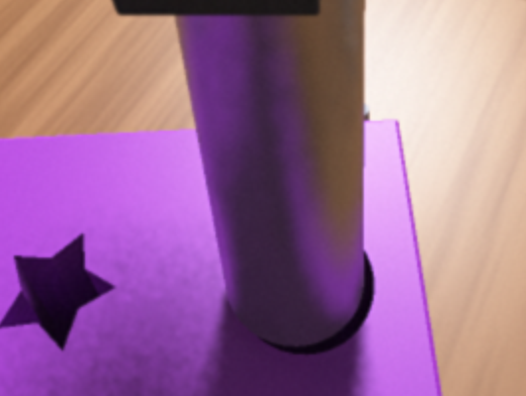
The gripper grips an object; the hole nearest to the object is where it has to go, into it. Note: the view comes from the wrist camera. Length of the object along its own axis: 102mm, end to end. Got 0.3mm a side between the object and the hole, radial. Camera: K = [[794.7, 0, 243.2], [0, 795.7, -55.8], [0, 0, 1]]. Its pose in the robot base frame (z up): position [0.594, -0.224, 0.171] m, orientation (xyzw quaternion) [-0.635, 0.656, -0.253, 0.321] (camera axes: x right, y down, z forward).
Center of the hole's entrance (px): [303, 280]
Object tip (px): [294, 276]
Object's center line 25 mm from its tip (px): [285, 180]
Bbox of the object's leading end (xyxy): [226, 216, 363, 345]
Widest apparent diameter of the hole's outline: 141 px
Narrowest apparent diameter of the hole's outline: 138 px
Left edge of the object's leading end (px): [225, 283]
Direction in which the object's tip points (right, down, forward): [0.09, 0.79, 0.60]
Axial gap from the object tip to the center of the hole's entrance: 1.1 mm
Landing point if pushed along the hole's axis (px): [294, 279]
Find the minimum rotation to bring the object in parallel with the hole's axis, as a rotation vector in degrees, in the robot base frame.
[-1, -5, 0]
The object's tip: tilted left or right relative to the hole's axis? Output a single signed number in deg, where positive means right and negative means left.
-1
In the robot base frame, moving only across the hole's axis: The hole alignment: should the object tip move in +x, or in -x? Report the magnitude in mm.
0.2 mm -x
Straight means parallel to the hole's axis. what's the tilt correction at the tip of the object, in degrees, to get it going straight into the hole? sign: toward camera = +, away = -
-5°
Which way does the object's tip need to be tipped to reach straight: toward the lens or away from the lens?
Away from the lens, by 5°.
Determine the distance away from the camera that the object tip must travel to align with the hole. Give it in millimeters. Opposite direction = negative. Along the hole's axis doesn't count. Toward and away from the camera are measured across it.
-0.3
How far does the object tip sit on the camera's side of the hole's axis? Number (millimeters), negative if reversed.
-0.3
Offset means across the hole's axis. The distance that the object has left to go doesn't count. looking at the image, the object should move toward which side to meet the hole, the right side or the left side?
the right side
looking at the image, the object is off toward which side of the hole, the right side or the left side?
the left side
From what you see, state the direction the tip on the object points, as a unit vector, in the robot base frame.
[-0.08, 0.01, -1.00]
